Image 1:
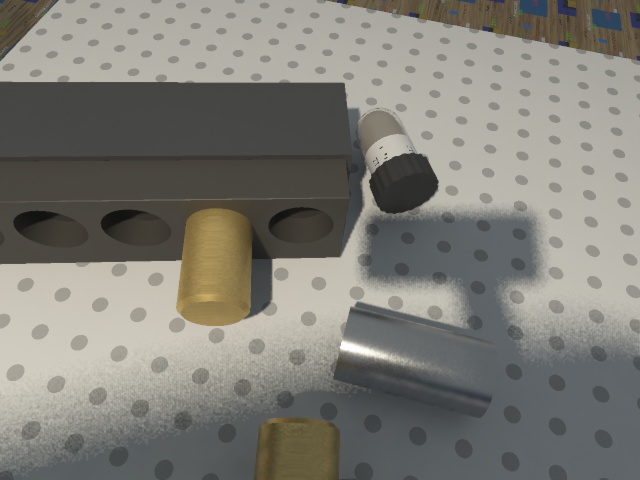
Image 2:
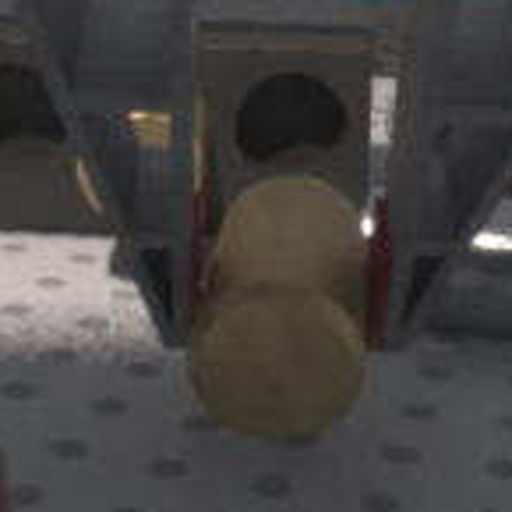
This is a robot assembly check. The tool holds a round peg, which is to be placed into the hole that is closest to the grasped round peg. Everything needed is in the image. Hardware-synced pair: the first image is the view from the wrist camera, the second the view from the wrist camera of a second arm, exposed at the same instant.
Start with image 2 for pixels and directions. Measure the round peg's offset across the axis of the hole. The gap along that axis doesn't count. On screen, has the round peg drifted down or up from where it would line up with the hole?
Down
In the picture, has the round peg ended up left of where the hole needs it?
Yes
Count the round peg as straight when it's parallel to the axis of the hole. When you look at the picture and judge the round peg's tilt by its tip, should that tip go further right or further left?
The tip should go further left.
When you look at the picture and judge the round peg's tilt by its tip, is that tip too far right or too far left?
The tip is too far right.
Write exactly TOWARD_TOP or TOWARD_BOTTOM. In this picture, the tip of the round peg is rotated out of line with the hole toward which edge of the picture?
TOWARD_TOP
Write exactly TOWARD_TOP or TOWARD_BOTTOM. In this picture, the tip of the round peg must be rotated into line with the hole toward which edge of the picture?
TOWARD_BOTTOM
